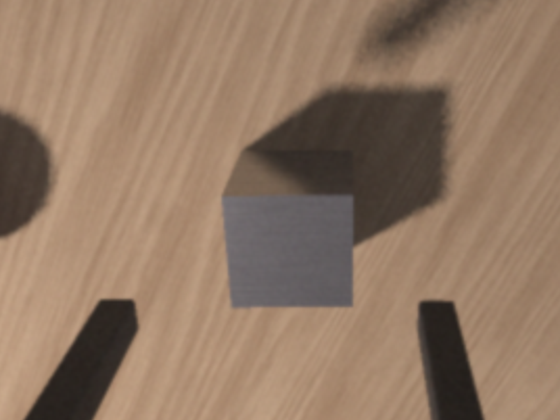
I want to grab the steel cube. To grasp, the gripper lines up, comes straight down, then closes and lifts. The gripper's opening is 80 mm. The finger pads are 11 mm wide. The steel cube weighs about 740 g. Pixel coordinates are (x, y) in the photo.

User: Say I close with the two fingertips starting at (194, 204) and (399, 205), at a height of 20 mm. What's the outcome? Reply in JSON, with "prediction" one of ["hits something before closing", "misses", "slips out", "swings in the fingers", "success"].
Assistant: {"prediction": "success"}
